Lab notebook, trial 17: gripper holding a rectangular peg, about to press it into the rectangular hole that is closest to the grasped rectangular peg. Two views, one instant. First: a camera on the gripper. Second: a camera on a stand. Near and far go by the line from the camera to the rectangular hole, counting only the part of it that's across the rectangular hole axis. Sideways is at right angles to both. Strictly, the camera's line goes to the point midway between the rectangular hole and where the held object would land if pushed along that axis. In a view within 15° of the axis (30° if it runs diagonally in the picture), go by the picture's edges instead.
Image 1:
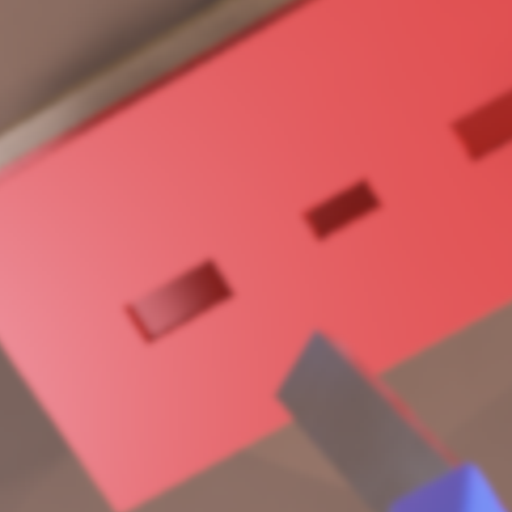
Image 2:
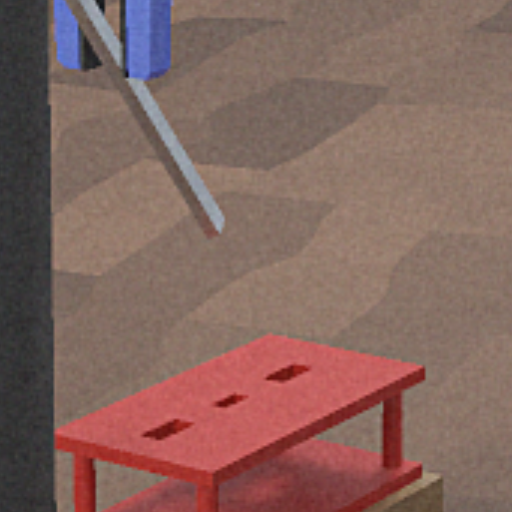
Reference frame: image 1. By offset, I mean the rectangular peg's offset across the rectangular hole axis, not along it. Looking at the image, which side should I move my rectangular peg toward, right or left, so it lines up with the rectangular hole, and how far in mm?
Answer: Left, 2 mm
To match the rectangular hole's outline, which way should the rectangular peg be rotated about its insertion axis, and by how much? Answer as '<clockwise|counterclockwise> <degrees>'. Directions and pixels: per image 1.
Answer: clockwise 25
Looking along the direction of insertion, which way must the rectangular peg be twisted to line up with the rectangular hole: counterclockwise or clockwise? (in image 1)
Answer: clockwise
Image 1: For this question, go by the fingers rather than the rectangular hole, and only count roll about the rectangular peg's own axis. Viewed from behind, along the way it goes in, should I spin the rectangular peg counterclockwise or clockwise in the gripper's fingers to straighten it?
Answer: clockwise
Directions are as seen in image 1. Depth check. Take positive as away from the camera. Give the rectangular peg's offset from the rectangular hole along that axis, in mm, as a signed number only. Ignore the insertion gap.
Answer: +6
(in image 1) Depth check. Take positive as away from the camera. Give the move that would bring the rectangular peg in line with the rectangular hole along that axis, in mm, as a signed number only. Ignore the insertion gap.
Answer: -6
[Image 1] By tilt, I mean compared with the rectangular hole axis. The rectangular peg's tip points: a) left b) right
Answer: a
